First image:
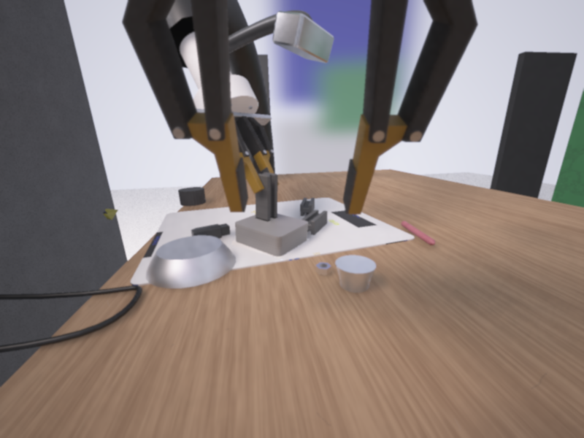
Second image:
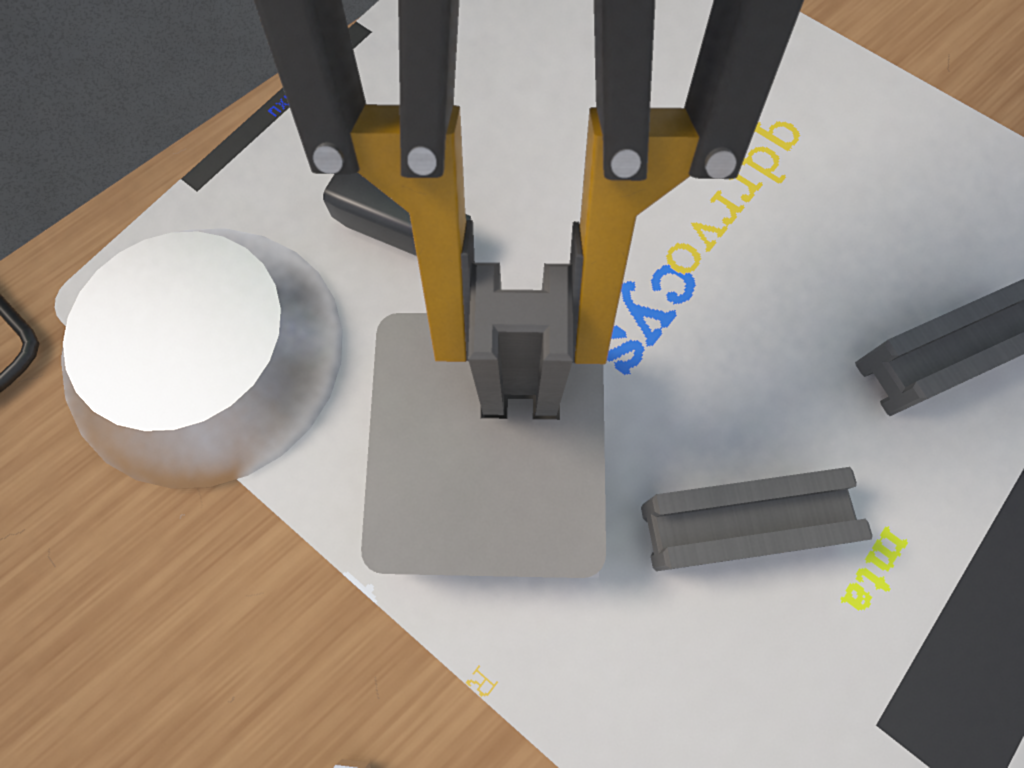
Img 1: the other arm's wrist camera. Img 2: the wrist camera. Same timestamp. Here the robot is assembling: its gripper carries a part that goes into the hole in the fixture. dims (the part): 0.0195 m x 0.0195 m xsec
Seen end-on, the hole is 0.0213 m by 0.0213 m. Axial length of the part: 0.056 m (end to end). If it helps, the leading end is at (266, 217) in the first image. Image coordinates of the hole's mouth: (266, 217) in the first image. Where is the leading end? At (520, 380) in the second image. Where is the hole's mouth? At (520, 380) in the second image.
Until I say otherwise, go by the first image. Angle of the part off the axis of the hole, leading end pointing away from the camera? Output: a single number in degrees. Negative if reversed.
0
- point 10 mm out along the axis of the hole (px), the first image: (266, 210)
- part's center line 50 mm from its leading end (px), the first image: (266, 178)
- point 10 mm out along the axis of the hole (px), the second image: (520, 371)
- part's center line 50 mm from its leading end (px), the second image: (521, 318)
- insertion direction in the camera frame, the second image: [0.01, 0.23, 0.97]
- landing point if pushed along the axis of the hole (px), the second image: (520, 380)
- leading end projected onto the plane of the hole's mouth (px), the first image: (266, 217)
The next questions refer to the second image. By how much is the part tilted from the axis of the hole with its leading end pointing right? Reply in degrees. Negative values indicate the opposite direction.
0
